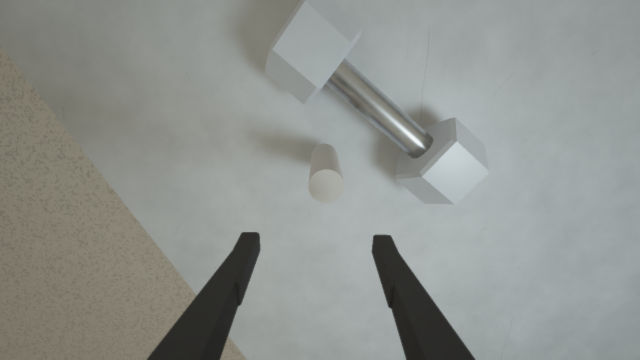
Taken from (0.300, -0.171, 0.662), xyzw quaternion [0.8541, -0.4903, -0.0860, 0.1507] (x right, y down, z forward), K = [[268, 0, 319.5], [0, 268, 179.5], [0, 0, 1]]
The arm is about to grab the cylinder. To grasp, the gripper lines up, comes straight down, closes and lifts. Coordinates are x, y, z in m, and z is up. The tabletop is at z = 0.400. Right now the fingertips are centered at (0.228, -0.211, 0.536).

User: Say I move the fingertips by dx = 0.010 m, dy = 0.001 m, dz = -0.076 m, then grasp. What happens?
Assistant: It's held firmly, and lifts cleanly.

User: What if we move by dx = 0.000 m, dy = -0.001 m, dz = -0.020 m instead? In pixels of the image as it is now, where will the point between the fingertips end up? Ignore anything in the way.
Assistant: (318, 225)

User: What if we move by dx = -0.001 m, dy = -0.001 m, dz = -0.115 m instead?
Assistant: (318, 175)

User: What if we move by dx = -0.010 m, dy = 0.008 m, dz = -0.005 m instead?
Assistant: (295, 244)

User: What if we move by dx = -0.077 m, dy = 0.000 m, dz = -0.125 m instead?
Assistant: (281, 230)
